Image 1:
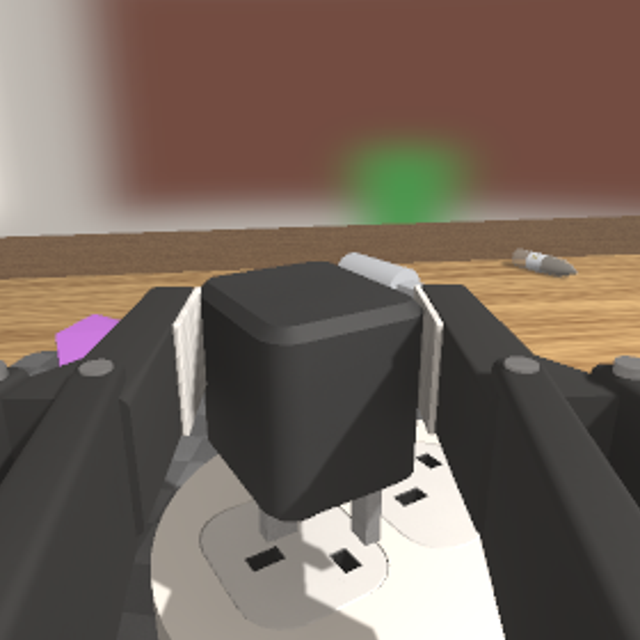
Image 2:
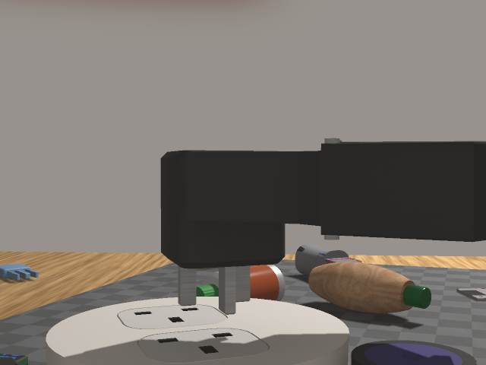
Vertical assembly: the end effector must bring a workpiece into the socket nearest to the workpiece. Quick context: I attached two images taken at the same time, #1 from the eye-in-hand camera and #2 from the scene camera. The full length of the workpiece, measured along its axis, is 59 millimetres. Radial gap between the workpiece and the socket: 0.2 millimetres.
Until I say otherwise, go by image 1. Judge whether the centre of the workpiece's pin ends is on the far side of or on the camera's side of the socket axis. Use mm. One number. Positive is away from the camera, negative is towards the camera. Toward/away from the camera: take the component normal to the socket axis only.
-6.4
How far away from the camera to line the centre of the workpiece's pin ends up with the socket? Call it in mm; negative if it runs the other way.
6.4
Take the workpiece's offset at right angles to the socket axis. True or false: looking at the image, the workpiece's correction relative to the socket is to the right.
False
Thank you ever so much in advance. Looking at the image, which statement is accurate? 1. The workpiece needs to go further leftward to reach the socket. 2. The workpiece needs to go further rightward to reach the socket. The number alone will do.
1
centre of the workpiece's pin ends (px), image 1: (306, 523)
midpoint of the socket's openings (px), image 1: (290, 547)
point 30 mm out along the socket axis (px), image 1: (288, 447)
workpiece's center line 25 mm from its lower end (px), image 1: (305, 432)
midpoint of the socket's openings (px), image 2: (202, 344)
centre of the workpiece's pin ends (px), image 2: (221, 308)
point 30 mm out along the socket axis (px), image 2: (202, 264)
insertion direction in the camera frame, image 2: [0.00, 1.00, 0.03]
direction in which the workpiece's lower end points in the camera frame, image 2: [0.00, 1.00, 0.03]
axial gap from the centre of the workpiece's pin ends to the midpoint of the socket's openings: 12.9 mm
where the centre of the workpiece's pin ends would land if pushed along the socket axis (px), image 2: (221, 341)
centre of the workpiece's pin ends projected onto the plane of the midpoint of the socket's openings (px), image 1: (306, 565)
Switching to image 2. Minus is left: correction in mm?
-7.1 mm
